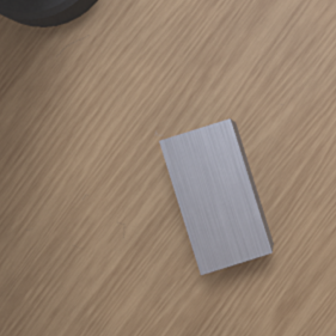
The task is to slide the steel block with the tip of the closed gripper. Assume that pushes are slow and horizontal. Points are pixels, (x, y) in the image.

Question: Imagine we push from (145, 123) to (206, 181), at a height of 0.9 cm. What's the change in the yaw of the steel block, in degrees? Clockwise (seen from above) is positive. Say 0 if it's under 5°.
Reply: 0
